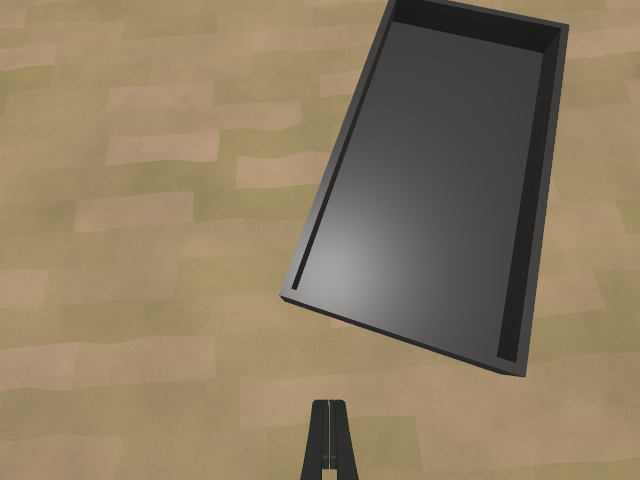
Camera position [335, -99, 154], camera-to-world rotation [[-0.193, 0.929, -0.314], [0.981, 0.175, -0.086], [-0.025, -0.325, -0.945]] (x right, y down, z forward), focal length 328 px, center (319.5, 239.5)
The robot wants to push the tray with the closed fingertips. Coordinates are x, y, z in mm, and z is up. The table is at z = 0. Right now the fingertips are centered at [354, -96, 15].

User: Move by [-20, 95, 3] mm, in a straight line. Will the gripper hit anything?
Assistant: No.

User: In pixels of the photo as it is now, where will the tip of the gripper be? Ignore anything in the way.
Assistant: [593, 402]
